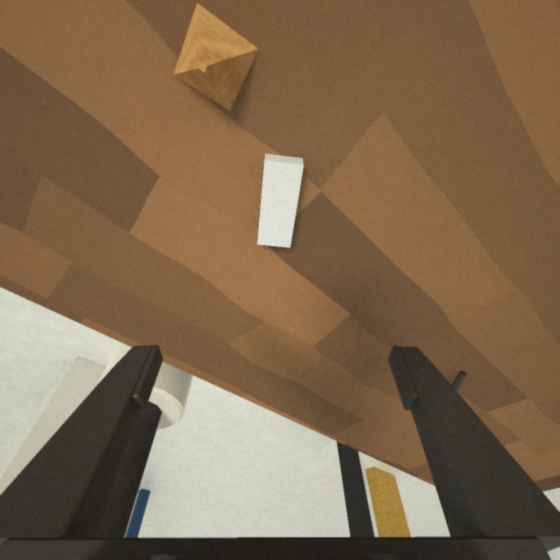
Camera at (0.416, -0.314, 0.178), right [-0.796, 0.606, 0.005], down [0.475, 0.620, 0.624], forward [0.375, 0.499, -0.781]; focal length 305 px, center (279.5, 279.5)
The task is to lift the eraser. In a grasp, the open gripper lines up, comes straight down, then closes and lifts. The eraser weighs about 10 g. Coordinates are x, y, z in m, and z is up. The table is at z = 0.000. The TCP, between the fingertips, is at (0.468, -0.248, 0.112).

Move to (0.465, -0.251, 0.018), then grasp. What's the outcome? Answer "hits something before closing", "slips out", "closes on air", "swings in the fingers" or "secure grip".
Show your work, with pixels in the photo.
Open fingertips: (209, 213) and (345, 214)
Their height above the table: 0.018 m
Way in: clear.
Between the pads: nothing. They close 0.007 m short of it.
Answer: closes on air

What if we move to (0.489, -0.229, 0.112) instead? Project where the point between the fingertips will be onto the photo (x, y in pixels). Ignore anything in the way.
(263, 395)

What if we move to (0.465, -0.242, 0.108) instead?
(293, 346)

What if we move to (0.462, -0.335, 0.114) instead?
(19, 112)

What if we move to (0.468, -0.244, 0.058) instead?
(281, 265)

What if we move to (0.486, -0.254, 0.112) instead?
(225, 362)

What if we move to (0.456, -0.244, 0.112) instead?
(312, 342)

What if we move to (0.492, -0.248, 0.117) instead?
(224, 387)

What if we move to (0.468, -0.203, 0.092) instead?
(335, 365)
